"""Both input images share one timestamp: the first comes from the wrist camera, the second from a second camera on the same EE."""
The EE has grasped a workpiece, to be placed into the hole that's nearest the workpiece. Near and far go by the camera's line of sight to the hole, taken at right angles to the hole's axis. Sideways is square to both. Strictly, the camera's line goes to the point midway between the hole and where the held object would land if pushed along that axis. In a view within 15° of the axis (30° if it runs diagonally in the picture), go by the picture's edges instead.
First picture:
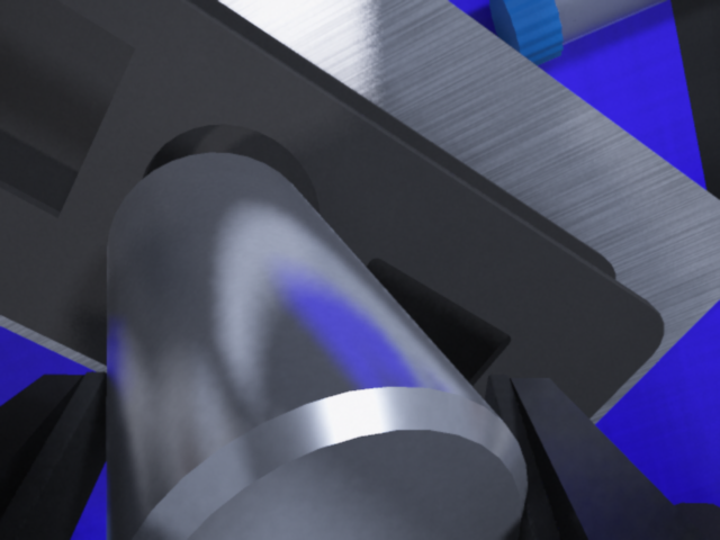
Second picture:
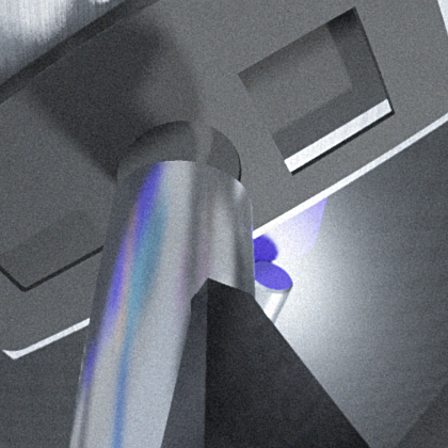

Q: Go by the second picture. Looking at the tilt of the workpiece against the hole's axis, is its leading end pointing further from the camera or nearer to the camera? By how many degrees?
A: 14.7° nearer
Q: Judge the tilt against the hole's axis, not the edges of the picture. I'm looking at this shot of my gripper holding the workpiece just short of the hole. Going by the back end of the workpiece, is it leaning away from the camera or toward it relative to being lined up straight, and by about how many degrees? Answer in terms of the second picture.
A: Away from the camera, 14.7°
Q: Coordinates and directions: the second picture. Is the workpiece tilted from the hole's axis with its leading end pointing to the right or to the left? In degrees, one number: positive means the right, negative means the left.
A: 14.7
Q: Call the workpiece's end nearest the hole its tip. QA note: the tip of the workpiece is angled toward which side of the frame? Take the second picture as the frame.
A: Right
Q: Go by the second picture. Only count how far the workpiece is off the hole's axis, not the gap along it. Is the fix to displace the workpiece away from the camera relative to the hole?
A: Yes
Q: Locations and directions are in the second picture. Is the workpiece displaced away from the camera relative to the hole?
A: No
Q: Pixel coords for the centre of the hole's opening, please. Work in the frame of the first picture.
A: x=229, y=215
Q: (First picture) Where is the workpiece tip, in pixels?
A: x=215, y=248
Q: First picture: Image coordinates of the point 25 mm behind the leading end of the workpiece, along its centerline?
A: x=247, y=327
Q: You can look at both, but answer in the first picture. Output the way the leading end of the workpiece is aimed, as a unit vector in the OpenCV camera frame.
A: [-0.36, -0.42, 0.83]
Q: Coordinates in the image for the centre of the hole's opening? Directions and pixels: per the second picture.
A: x=180, y=178
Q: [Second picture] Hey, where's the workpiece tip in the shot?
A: x=182, y=203
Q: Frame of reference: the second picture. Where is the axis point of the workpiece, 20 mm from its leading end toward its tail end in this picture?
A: x=176, y=279
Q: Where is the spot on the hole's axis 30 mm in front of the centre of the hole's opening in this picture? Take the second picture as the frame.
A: x=200, y=253
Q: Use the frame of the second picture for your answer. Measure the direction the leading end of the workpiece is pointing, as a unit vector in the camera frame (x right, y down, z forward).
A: [0.05, -0.69, 0.73]
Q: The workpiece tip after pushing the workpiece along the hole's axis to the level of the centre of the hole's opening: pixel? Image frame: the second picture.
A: x=175, y=177
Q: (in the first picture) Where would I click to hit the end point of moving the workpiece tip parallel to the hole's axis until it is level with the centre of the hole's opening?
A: x=230, y=222
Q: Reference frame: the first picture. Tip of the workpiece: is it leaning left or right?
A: Left.
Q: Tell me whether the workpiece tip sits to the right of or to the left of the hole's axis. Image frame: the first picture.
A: Right
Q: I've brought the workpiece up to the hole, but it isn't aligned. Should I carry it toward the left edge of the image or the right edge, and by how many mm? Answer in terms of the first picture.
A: The left edge, 0.7 mm
